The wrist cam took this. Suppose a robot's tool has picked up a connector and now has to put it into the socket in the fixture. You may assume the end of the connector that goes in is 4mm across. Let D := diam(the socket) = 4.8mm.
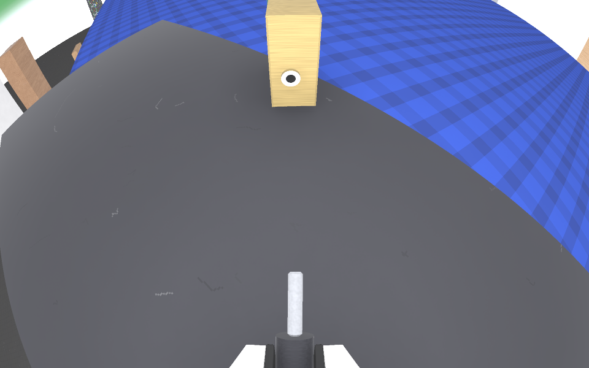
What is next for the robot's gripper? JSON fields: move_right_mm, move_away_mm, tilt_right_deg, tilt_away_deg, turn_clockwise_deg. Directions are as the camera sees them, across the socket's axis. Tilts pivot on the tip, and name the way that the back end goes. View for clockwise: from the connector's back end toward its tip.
{"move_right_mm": 1.2, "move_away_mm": 0.2, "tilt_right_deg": 3, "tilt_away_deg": -14, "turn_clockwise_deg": 0}

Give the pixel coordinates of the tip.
(295, 271)

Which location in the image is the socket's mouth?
(290, 78)

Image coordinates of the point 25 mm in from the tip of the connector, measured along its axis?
(294, 358)

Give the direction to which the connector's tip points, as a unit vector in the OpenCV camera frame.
[0.01, -0.94, 0.34]

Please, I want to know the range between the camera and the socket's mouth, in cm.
12.7 cm

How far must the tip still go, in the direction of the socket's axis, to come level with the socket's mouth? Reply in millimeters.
88.5 mm

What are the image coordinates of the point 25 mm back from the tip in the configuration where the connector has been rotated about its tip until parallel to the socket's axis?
(299, 363)

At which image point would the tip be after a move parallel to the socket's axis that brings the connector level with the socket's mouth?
(288, 78)

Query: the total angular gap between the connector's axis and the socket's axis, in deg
14°
